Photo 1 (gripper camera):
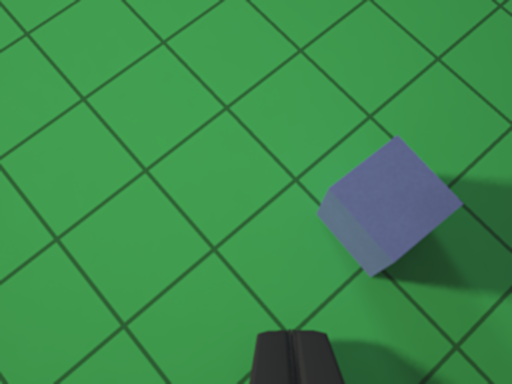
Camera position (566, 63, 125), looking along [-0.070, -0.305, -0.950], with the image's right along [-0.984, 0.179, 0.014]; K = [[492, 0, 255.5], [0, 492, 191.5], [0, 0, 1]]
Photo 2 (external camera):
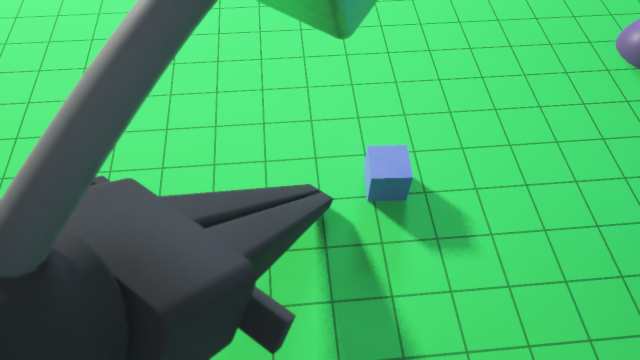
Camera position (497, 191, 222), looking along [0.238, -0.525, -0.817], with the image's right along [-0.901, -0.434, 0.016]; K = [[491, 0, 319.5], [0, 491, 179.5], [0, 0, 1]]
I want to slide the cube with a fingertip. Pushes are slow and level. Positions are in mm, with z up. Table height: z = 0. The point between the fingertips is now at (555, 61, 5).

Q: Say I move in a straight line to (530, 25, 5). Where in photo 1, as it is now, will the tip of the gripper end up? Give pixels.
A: (358, 178)

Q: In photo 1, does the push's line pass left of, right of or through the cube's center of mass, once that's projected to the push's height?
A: Left of it

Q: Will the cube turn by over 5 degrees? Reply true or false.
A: true
